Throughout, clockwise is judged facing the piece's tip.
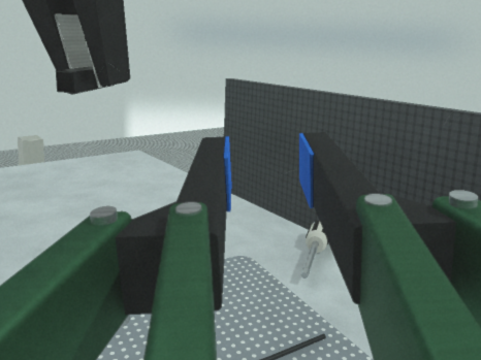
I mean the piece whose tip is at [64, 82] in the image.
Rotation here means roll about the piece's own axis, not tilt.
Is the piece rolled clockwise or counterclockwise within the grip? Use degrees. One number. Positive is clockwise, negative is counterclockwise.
15.7
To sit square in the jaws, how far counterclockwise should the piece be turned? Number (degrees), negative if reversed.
15.7
